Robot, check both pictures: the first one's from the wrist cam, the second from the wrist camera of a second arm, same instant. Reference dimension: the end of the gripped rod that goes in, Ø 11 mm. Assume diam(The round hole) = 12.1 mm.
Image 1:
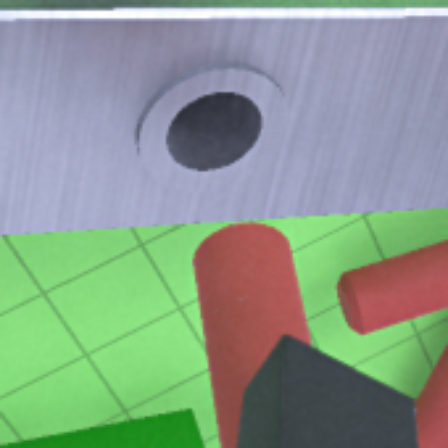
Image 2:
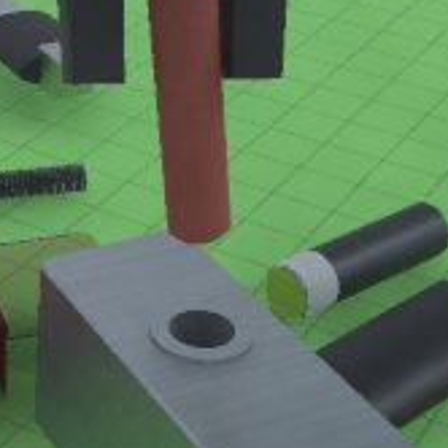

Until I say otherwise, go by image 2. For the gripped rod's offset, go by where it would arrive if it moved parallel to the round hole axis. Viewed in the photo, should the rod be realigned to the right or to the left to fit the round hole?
Right
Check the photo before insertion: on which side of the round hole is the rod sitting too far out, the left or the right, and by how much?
The left, 2.2 mm
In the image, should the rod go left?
No
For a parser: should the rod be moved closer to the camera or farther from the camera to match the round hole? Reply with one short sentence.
It should be moved closer to the camera.
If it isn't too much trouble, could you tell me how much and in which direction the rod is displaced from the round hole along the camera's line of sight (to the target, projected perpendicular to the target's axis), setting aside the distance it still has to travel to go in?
1.2 mm away from the camera
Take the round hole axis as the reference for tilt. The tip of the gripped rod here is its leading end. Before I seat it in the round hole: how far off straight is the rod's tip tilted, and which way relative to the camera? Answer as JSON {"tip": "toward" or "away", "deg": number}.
{"tip": "toward", "deg": 2.6}
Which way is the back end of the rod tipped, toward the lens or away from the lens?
Away from the lens
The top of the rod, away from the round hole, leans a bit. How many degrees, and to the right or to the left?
9.3° to the left
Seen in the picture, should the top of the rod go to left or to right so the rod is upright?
right
